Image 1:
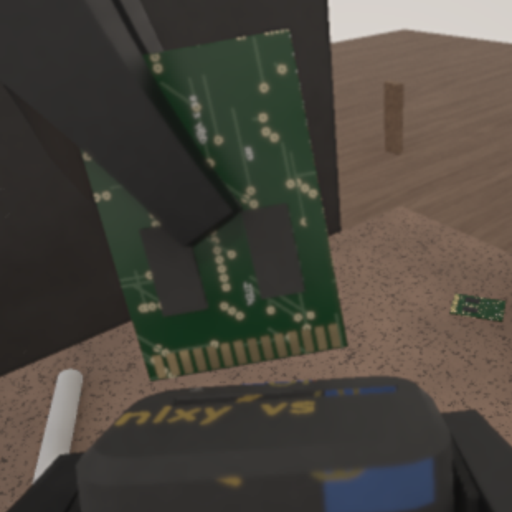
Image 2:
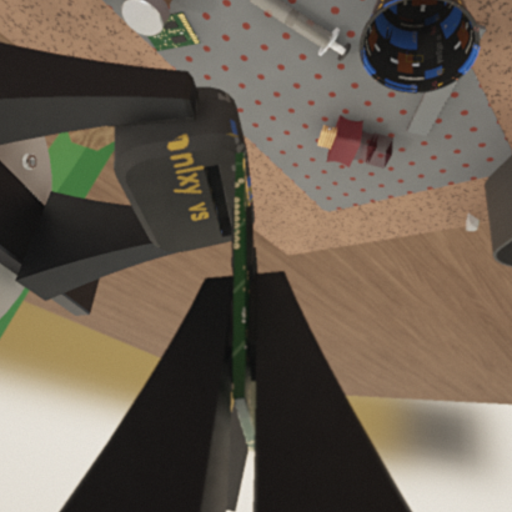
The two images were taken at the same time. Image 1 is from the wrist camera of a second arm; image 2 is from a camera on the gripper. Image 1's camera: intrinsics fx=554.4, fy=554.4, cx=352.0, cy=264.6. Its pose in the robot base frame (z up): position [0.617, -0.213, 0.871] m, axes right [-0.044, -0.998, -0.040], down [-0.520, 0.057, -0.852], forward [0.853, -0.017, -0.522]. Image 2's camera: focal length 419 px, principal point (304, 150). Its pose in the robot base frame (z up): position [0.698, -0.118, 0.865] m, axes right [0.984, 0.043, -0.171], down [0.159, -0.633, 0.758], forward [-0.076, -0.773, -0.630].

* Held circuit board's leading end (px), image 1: (250, 362)
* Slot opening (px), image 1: (285, 394)
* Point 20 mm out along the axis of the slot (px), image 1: (275, 251)
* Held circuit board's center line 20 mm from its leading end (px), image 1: (218, 233)
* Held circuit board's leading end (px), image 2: (245, 199)
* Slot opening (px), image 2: (220, 205)
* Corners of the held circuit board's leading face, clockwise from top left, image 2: (235, 152), (243, 151), (253, 237), (246, 237)
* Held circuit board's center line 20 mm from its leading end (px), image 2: (246, 281)
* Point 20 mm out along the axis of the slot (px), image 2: (234, 286)
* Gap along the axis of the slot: 3.3 mm
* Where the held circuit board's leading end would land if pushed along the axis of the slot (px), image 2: (242, 187)
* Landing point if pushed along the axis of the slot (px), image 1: (251, 383)
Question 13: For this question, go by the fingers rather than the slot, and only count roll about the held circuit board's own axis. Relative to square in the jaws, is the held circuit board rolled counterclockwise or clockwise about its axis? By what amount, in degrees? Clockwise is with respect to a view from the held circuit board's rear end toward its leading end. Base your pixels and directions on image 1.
0.0°
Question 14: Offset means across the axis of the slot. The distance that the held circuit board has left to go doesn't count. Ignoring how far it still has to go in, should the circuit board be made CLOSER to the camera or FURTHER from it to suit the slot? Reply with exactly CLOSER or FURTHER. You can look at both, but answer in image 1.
CLOSER
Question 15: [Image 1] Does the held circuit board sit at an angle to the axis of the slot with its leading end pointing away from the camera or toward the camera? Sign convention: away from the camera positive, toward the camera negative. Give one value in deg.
8.0
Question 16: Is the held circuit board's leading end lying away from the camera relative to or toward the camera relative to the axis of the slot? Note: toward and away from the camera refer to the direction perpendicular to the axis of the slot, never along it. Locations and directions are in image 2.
Toward
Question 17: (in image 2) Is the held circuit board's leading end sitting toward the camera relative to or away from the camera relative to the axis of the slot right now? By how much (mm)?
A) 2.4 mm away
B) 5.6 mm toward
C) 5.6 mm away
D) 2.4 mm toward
B
